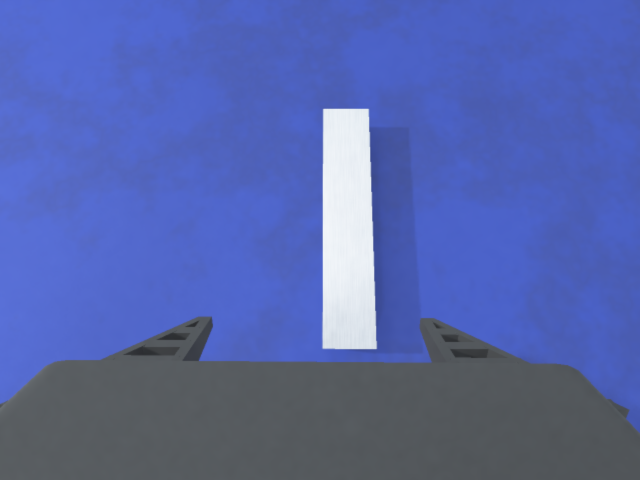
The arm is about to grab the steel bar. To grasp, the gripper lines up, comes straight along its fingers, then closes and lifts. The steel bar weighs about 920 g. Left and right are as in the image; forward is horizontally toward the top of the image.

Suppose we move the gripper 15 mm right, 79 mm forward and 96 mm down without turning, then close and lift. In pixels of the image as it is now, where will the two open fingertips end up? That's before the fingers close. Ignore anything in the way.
[285, 206] and [394, 206]

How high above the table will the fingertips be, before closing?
12 mm

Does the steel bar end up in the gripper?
Yes
